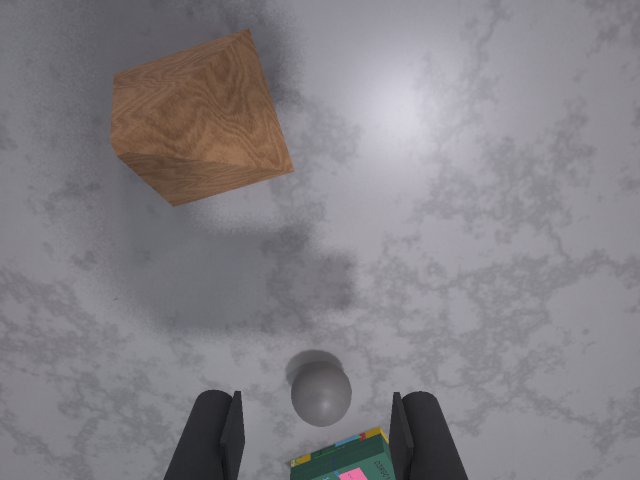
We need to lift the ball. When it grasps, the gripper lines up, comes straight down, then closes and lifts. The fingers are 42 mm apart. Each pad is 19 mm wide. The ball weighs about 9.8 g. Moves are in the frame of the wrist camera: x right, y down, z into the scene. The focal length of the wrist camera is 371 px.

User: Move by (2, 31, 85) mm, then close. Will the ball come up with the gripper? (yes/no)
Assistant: yes
